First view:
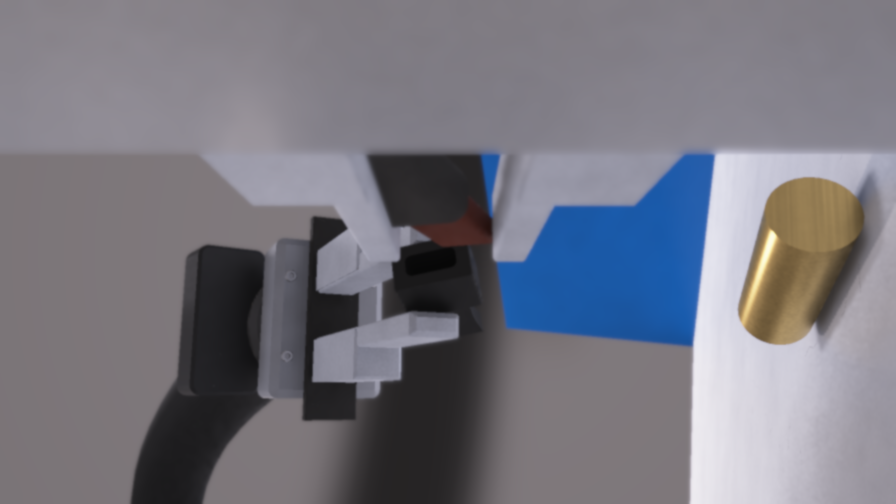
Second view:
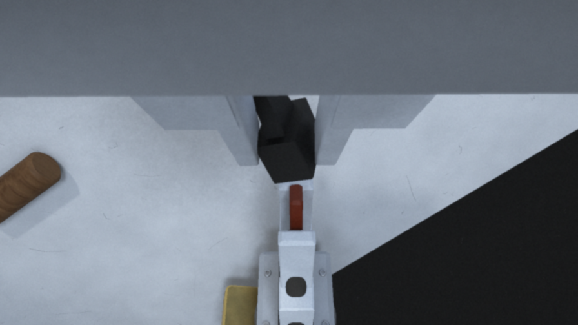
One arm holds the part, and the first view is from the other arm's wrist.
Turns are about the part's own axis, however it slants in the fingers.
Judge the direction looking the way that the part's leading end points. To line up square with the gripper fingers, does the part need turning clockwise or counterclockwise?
counterclockwise
